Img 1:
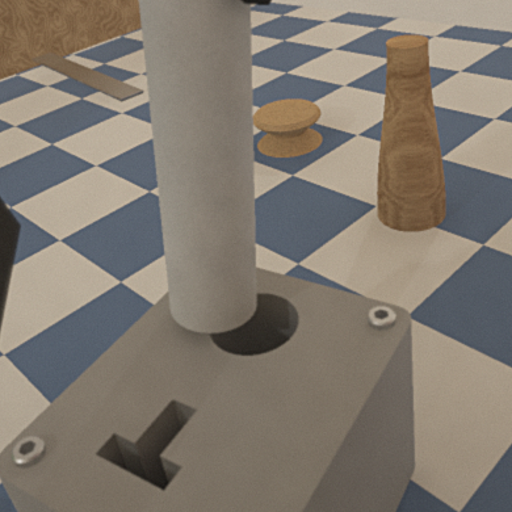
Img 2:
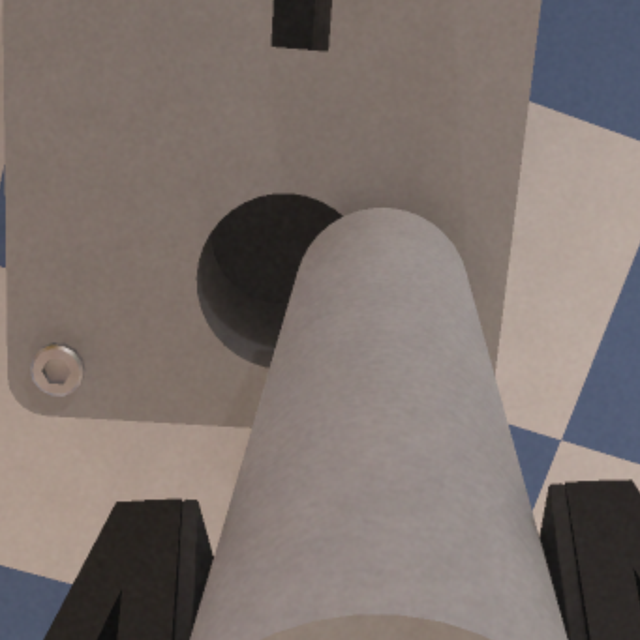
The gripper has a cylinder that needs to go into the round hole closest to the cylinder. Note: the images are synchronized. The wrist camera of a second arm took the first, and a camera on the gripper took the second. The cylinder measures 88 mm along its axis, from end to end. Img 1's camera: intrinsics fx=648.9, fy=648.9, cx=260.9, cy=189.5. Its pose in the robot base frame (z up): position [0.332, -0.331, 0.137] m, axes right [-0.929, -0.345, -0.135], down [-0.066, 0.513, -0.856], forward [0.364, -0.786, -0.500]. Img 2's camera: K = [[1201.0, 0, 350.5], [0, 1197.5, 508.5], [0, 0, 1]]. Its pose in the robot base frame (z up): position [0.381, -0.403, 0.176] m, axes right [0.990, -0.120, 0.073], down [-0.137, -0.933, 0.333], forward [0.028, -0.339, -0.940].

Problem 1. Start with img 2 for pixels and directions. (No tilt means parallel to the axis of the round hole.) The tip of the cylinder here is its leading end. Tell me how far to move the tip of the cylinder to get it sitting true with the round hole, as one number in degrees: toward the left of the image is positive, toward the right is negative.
6°
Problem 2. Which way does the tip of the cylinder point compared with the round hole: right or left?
Right
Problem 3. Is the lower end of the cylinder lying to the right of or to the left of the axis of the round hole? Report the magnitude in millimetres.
10.4 mm right
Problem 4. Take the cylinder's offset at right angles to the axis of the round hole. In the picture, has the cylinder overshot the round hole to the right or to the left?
It has overshot to the right.
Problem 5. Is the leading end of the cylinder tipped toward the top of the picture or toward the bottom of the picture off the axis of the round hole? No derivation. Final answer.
up
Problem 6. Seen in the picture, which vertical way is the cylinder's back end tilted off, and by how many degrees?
Down, 4°
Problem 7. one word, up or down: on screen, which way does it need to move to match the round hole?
up
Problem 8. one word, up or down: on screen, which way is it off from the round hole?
down
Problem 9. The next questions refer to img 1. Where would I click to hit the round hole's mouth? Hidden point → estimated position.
[253, 322]
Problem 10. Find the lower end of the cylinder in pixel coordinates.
[213, 304]
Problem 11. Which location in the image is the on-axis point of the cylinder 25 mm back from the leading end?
[207, 204]
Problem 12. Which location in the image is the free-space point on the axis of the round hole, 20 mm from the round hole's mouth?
[239, 244]
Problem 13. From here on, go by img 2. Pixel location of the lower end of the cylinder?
[381, 295]
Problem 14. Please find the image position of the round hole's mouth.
[284, 283]
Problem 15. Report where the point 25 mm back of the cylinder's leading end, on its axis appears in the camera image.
[381, 363]
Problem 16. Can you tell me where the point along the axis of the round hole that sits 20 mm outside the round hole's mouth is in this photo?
[289, 317]
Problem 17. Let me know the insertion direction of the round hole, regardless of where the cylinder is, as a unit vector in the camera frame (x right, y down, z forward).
[-0.07, -0.33, 0.94]
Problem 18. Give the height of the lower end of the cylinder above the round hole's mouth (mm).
1.3
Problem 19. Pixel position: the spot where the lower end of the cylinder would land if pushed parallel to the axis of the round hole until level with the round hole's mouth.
[380, 293]
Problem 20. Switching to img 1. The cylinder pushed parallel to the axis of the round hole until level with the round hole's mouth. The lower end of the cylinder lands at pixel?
[214, 308]
